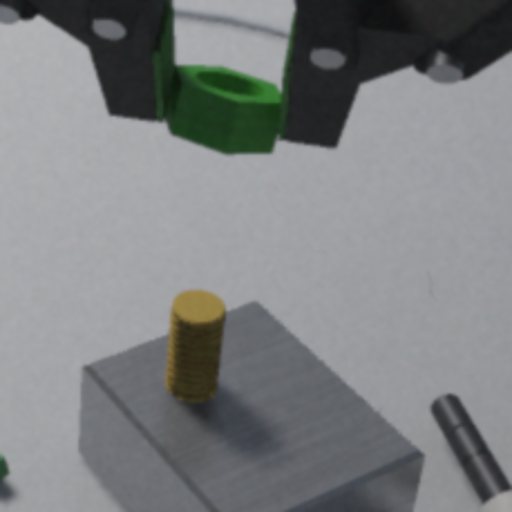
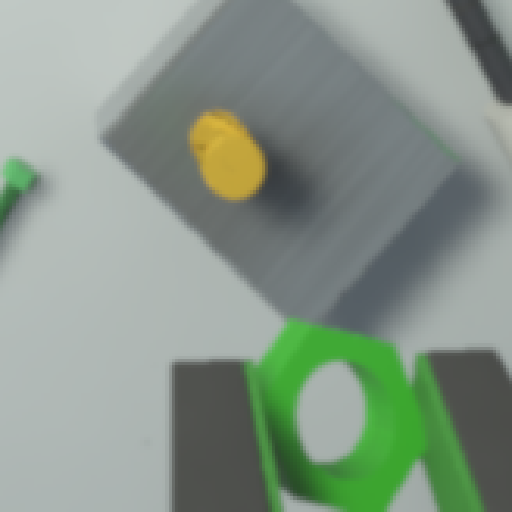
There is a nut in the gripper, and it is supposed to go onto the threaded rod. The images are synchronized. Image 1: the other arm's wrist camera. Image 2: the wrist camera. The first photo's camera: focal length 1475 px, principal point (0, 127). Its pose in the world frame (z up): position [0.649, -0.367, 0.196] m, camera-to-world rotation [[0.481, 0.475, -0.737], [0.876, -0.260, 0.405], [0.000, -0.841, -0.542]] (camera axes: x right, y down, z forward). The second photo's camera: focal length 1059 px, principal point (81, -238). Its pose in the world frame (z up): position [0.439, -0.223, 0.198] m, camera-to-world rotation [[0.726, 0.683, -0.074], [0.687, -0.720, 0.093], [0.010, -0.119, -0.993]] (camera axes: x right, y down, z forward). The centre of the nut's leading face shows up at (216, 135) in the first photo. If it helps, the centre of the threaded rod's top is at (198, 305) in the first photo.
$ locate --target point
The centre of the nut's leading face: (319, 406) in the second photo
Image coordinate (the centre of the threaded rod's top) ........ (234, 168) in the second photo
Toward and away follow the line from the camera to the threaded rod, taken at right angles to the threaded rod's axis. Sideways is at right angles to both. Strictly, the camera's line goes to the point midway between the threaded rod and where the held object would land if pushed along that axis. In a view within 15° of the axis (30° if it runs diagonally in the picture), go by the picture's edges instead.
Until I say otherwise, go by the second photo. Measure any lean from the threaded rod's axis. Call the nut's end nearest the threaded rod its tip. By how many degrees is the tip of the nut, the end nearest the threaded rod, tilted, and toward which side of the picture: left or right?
14° to the left
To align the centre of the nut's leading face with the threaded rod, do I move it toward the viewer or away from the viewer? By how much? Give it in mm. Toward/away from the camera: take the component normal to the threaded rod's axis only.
13.6 mm toward
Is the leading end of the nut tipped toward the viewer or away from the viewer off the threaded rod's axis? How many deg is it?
12° away
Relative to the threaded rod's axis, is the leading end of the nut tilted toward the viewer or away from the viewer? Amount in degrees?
12° away
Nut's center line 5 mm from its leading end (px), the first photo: (224, 104)
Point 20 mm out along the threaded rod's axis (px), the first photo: (207, 214)
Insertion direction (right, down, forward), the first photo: [0.00, 0.84, 0.54]
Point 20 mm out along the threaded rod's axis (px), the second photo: (257, 206)
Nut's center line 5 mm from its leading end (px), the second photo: (334, 413)
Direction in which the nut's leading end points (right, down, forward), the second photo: [-0.12, 0.39, 0.91]
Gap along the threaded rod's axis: 45.6 mm
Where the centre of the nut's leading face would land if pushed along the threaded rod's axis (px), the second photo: (250, 263)
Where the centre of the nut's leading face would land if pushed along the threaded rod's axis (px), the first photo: (195, 359)
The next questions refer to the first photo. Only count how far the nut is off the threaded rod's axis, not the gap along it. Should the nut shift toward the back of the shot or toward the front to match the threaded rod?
Toward the back
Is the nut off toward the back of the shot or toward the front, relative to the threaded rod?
Toward the front
